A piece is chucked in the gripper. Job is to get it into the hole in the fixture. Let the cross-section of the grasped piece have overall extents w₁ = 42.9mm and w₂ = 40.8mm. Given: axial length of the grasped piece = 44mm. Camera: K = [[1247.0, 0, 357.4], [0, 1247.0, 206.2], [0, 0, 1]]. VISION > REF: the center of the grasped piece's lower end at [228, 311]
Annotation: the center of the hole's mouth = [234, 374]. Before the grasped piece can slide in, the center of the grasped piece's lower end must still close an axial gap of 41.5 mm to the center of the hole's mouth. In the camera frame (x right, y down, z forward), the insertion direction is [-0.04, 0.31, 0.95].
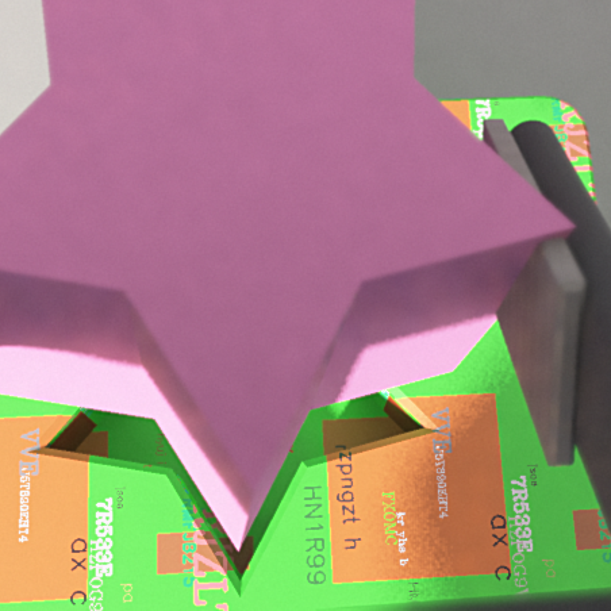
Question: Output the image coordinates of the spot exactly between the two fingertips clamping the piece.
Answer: [238, 208]

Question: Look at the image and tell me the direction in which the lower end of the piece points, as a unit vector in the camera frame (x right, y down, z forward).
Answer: [-0.11, 0.34, 0.94]

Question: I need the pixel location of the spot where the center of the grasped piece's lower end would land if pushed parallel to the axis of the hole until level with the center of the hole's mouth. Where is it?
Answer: [247, 384]

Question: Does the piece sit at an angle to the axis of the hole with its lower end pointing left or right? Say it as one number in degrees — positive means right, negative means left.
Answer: -4

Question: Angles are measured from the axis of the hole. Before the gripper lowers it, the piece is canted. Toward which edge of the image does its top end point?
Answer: Right

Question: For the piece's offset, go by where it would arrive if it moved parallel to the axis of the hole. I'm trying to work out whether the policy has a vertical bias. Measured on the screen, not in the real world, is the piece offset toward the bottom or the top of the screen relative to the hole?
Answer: Bottom

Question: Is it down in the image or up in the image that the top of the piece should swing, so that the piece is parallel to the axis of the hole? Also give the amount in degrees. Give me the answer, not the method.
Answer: down, 2°

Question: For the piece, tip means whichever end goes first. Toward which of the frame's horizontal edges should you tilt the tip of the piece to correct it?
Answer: Toward the top edge

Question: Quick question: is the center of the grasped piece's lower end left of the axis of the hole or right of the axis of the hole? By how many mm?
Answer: right, 2 mm

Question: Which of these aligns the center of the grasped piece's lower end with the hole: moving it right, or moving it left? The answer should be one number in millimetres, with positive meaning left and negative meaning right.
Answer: +2
